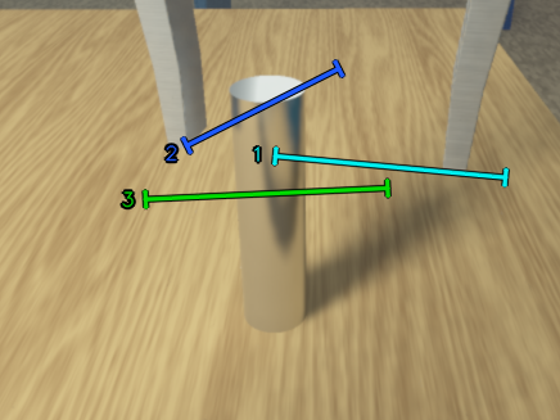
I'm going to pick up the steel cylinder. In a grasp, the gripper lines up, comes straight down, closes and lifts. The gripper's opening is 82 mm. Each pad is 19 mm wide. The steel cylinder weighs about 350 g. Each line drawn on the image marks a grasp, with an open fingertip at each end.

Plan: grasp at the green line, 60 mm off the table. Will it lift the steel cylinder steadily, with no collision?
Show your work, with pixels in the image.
Open fingertips: (145, 199) and (387, 188)
Way in: clear.
The fingers overlap it by 33 mm from their tips.
Width at the pads: 24 mm
Once gripped, the pads press on it about 10° from head-on.
Weight: about 350 g
Center of mass: (271, 211), 8 mm horizontally from the middle of where it's gripped
The pads can hold that.
Answer: Yes.
